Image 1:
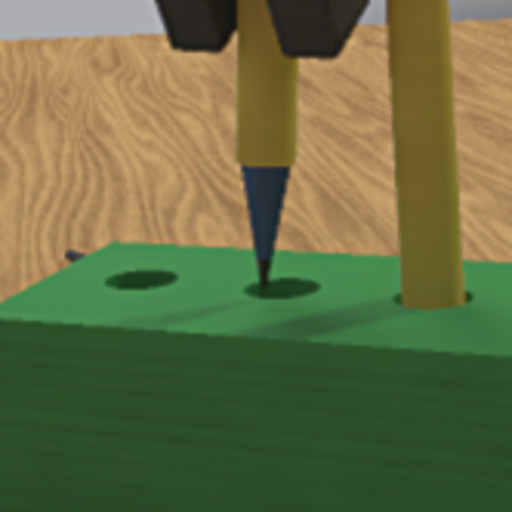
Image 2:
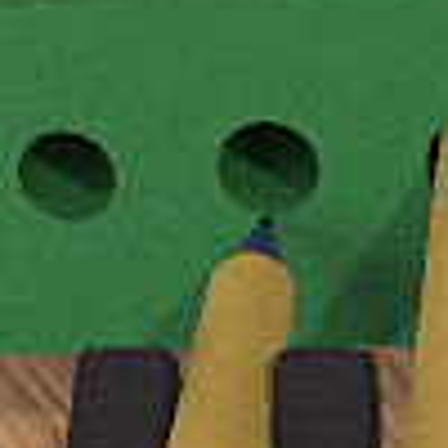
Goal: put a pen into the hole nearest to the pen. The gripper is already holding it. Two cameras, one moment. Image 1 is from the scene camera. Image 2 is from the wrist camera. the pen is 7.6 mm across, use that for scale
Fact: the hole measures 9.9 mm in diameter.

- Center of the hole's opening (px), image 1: (282, 288)
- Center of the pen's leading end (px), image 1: (263, 289)
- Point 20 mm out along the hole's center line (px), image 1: (271, 133)
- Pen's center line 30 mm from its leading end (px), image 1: (267, 49)
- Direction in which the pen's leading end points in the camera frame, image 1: [-0.01, 0.99, 0.13]
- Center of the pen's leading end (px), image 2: (267, 218)
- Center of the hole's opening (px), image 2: (268, 169)
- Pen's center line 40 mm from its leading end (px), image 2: (223, 434)
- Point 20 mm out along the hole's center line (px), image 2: (235, 271)
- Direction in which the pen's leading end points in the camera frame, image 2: [-0.04, -0.46, 0.89]
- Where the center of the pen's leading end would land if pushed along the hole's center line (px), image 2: (268, 212)
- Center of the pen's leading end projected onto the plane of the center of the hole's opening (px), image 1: (264, 298)
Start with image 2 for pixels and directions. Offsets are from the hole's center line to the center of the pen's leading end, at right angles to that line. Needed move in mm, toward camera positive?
4 mm
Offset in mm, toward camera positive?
-4 mm
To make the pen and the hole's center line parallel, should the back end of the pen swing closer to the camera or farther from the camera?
Farther
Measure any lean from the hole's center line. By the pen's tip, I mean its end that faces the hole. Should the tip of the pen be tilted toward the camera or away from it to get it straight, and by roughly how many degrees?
Toward the camera, 4.7°
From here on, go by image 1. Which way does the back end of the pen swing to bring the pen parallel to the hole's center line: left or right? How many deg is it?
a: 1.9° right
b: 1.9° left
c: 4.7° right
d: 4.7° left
d
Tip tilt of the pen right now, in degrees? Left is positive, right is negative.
+4.7°
